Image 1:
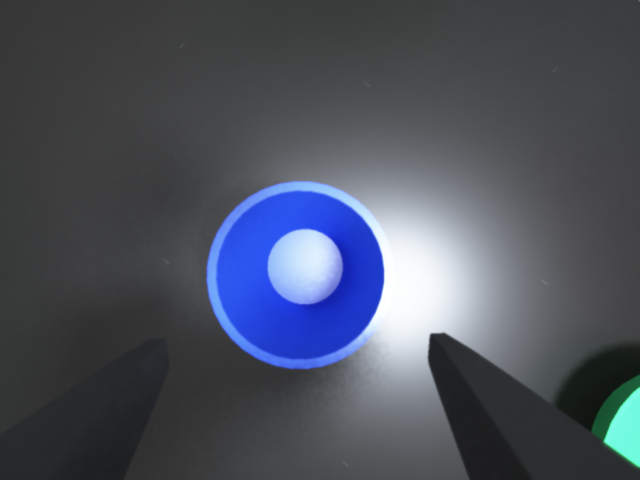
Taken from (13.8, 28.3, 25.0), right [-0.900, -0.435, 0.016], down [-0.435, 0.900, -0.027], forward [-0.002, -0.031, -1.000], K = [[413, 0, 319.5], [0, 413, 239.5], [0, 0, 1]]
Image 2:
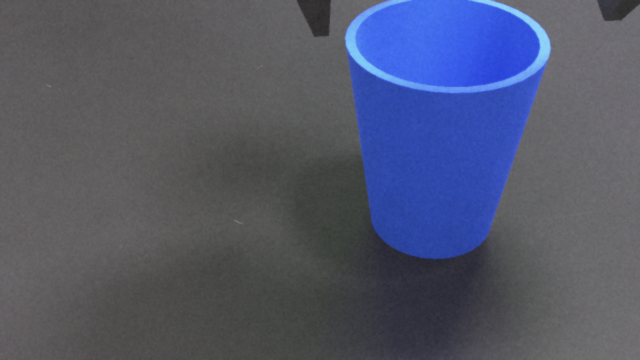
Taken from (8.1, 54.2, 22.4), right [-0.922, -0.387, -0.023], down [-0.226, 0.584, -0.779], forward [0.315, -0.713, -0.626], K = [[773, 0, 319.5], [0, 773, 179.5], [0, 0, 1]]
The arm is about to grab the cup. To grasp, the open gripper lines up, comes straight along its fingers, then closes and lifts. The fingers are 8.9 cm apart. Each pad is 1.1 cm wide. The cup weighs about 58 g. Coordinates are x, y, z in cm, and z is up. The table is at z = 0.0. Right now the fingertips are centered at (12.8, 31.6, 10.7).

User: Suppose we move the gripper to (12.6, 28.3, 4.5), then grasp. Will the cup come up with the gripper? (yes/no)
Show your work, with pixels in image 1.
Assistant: Open fingertips: (246, 262) and (426, 259)
Their height above the table: 4.5 cm
Way in: a finger hits the cup at (227, 315).
Answer: no
